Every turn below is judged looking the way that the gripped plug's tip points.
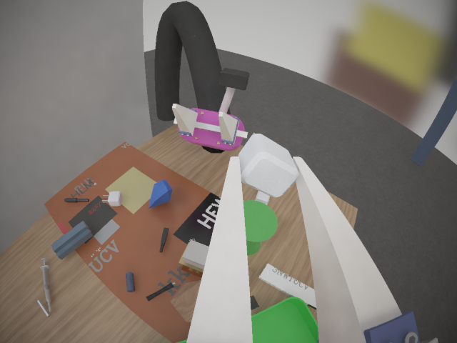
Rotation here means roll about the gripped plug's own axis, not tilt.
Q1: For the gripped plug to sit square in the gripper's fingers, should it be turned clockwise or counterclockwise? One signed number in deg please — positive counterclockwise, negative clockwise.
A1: +31
